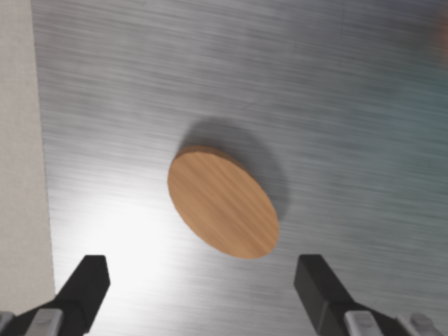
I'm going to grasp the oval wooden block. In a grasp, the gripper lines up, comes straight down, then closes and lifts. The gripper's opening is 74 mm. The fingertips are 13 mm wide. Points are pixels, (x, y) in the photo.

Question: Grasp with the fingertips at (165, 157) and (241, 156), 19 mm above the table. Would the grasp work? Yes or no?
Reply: No
